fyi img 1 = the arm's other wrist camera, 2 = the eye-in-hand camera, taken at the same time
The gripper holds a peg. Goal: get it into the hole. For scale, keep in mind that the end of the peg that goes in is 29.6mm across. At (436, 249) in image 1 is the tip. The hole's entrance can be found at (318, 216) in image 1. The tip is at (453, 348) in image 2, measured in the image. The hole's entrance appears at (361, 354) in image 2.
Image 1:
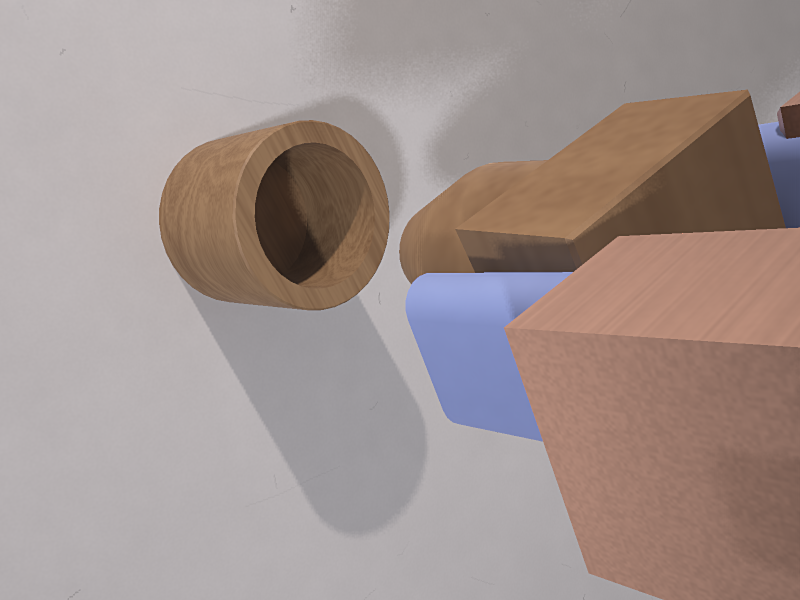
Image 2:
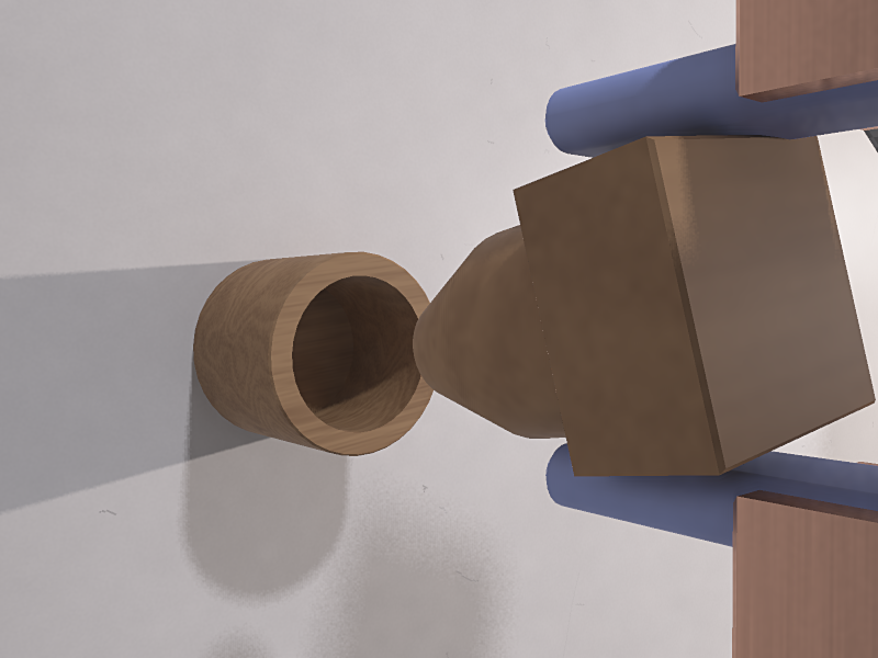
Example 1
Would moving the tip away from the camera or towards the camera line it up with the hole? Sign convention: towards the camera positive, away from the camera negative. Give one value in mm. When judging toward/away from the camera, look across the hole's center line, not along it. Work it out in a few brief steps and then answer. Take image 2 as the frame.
Image 2: tip at (453, 348), hole at (361, 354)
Image 1: tip at (436, 249), hole at (318, 216)
Let g be the gap along the axis, d the offset away from image 2's camera, and s the offset downward in image 2
s ≈ -2.2 mm
In image 2 it looks 14.1 mm out along the axis: 0.55 g + 0.84 d + 0.01 s = 14.1
In image 1 it looks 20.3 mm out along the axis: 0.57 g - 0.21 d + 0.79 s = 20.3
Solving: g = 36.1 mm, d = -6.9 mm
Answer: -6.9
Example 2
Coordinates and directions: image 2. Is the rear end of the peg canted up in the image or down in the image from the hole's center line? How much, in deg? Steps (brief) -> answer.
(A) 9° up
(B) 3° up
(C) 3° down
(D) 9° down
Tip at (453, 348)
50 mm back along its center line: (735, 292)
If it were straight, that would be at (741, 366)
The difference has a component of 74.3 px up in the image
At about 9.05 px/mm, that's 74.3 / 9.05 = 8.2 mm
Its rear end leans asin(8.2 / 50) = 9° that way, so its tip points down in the image
Answer: A
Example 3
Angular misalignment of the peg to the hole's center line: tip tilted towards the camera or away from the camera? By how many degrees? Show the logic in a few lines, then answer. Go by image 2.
If it were straight, the peg would be seen about 39° from end-on
It's seen about 39° from end-on
Its rear end leans 39 - 39 = 0°
Answer: 0°
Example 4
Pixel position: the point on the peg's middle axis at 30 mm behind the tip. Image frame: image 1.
(556, 264)
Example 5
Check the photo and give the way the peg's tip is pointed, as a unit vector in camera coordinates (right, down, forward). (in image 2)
[-0.61, 0.14, 0.78]
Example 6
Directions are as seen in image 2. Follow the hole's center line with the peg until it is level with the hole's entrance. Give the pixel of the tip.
(333, 340)
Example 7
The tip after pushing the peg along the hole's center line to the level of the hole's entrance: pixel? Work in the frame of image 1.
(319, 249)
